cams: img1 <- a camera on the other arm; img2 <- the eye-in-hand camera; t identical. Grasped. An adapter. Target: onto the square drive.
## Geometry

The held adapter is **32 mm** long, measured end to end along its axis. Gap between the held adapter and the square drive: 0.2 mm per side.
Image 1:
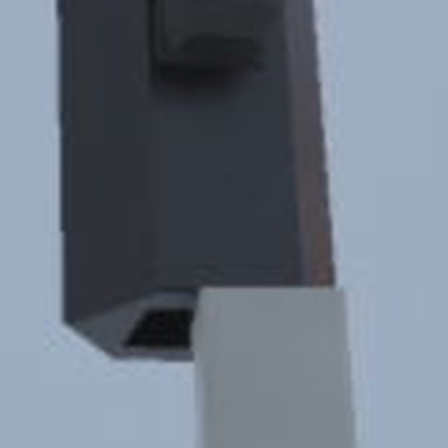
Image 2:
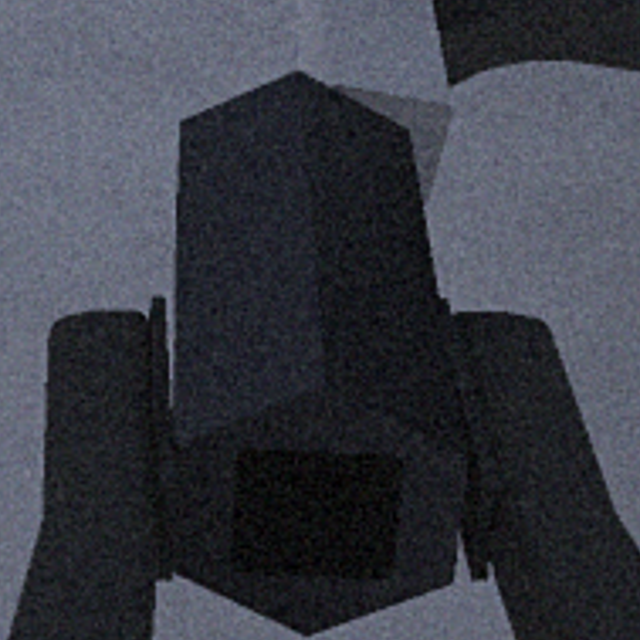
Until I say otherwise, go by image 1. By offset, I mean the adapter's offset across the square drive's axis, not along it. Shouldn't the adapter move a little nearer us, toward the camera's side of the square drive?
Yes

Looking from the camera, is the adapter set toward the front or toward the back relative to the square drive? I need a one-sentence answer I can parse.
It is set toward the back.

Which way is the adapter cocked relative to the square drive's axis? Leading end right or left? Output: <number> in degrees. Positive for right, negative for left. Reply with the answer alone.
1

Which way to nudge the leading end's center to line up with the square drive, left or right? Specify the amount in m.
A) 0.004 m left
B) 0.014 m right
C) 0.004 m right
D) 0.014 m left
C

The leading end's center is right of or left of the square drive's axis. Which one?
left

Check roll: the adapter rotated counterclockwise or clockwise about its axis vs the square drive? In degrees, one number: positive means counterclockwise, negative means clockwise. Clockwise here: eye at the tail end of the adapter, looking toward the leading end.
9
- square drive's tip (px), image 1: (266, 309)
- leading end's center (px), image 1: (203, 330)
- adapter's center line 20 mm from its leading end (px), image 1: (190, 67)
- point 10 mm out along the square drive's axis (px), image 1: (259, 170)
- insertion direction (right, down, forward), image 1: [0.00, 0.89, -0.46]
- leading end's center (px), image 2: (290, 177)
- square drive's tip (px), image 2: (378, 146)
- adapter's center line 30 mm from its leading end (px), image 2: (313, 488)
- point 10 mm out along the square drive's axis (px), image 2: (389, 231)
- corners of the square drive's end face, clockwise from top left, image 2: (330, 83), (455, 105), (426, 208), (304, 187)
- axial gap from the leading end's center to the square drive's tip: 0.000 m
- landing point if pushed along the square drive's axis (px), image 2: (290, 174)
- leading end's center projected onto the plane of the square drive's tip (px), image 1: (203, 335)

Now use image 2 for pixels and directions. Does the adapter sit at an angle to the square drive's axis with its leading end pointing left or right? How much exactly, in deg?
left, 1°

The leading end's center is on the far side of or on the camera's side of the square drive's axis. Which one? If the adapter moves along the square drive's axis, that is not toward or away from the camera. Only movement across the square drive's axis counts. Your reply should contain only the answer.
far side

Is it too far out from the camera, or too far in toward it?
Too far out from the camera, 2 mm.
